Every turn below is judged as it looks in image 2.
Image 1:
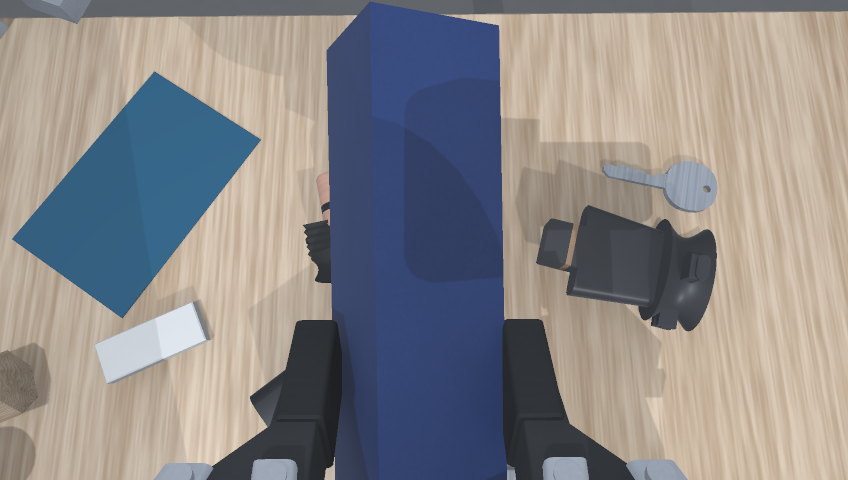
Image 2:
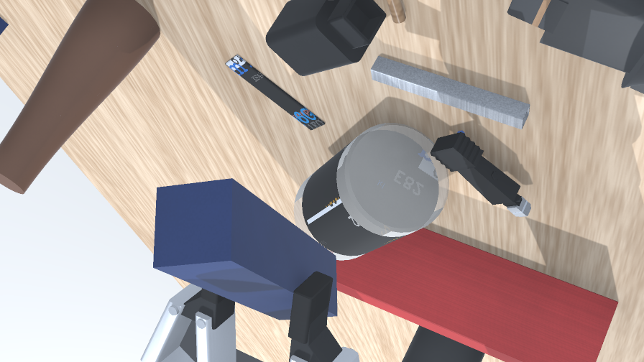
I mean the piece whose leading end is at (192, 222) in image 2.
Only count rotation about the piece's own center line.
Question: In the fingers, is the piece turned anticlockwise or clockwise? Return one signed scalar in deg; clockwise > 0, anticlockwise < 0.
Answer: -26

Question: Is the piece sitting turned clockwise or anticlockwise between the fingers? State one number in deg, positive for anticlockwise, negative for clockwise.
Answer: +26
